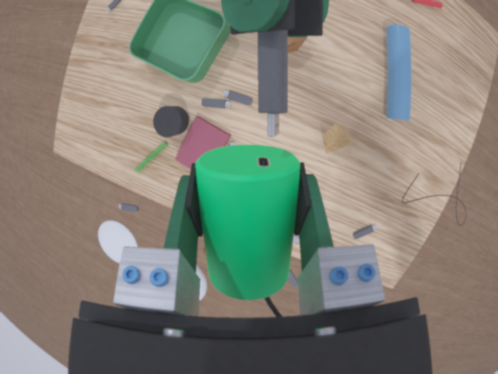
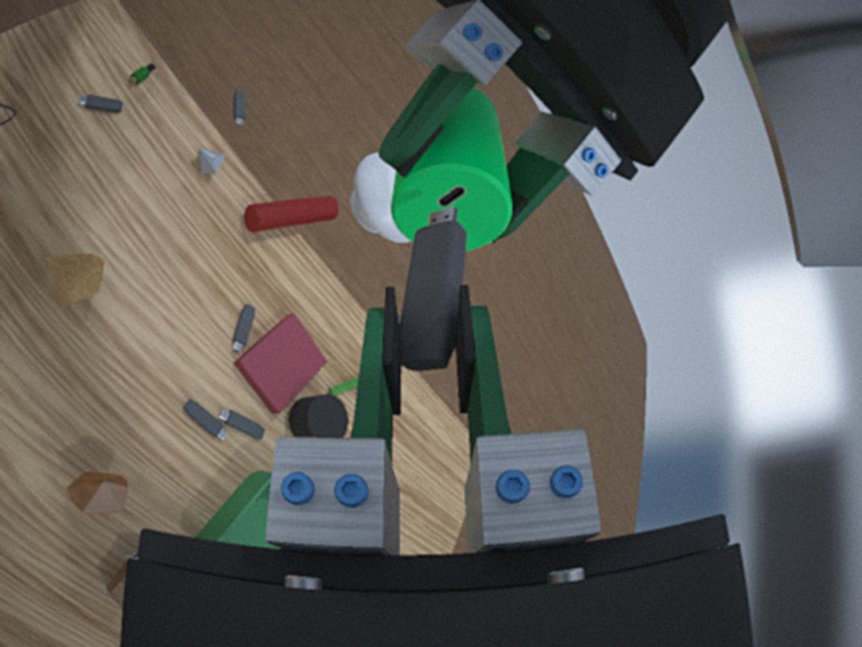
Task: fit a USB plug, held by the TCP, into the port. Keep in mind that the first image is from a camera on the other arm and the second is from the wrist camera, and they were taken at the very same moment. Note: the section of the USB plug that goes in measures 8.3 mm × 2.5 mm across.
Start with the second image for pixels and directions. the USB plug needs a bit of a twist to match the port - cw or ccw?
ccw
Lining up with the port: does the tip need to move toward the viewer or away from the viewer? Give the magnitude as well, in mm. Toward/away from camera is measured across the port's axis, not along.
away, 2.1 mm
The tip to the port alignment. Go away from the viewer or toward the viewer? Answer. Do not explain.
away
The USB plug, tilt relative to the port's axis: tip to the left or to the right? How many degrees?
right, 4.8 degrees
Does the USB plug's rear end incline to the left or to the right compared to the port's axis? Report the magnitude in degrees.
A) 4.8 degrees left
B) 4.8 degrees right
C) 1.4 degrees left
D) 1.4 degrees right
A
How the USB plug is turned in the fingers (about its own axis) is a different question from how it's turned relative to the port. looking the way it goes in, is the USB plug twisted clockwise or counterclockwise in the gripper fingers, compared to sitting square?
counterclockwise
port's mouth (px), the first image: (263, 161)
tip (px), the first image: (273, 135)
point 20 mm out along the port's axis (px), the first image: (264, 99)
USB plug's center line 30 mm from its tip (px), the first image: (273, 40)
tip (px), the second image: (443, 212)
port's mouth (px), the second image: (451, 196)
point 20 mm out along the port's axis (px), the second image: (451, 249)
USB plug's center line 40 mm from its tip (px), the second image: (425, 352)
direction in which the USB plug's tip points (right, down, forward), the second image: [0.11, -0.88, 0.46]
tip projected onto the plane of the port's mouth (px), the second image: (444, 190)
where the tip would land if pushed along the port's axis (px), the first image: (272, 161)
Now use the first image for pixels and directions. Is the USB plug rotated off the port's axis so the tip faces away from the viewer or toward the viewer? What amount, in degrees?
toward, 6.7 degrees
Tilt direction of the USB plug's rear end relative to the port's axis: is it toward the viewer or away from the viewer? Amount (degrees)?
away, 6.7 degrees
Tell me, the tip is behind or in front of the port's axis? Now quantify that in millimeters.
behind, 0.2 mm
